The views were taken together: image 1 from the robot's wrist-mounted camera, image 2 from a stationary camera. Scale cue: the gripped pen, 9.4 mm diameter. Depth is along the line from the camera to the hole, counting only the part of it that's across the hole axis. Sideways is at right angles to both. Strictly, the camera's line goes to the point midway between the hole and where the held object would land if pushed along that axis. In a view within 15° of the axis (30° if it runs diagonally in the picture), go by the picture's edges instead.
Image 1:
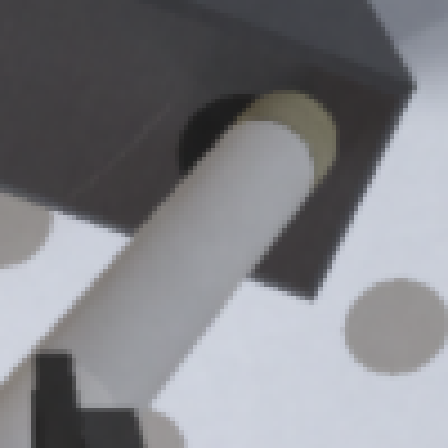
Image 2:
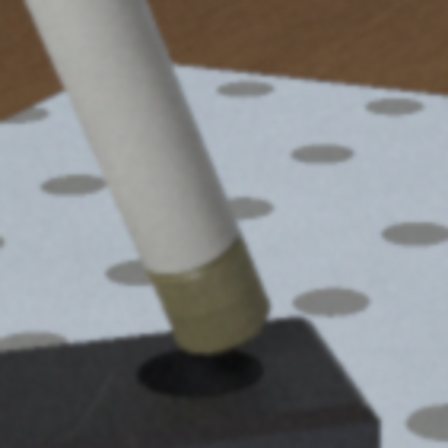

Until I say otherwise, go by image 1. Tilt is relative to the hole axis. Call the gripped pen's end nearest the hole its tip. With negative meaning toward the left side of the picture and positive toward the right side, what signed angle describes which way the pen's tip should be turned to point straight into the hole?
-20°
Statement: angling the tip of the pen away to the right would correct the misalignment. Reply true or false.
false
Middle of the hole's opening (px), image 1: (238, 152)
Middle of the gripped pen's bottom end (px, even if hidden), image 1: (290, 135)
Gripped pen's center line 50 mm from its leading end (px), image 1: (128, 332)
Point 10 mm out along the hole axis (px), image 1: (249, 188)
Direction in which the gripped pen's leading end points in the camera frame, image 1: [0.38, -0.38, 0.85]
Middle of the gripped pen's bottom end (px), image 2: (226, 328)
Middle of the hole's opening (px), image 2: (200, 371)
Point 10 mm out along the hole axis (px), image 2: (196, 269)
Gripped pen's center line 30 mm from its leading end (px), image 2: (111, 59)
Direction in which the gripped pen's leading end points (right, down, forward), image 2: [0.30, 0.82, 0.49]
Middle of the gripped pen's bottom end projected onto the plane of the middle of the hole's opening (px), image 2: (227, 351)
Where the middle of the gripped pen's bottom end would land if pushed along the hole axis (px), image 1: (287, 128)
